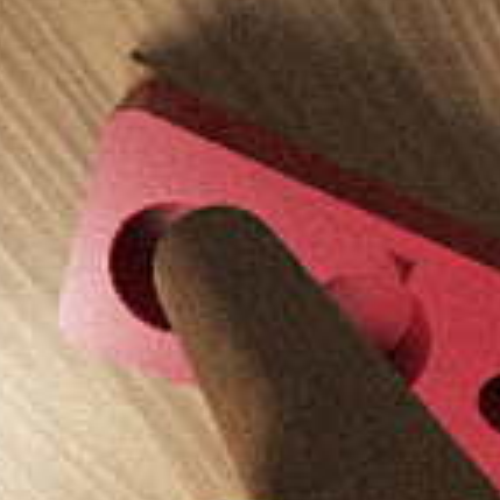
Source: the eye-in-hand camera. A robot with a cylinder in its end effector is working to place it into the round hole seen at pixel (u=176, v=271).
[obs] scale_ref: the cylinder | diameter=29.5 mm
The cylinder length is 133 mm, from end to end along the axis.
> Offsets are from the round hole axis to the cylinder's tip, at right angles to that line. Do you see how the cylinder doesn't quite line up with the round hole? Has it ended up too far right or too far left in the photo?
It's ended up too far right.
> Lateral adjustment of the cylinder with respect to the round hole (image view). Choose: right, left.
Left
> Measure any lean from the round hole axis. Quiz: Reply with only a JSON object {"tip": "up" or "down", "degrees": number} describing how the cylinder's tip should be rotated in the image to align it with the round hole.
{"tip": "down", "degrees": 2}
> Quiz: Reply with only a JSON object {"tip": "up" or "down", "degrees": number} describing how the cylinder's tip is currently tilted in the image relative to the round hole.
{"tip": "up", "degrees": 2}
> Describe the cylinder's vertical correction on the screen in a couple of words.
Move it down
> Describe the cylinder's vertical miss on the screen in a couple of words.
Too far up
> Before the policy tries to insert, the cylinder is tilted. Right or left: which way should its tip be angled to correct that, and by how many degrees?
Right, 12 degrees
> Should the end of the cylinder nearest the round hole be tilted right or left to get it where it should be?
right
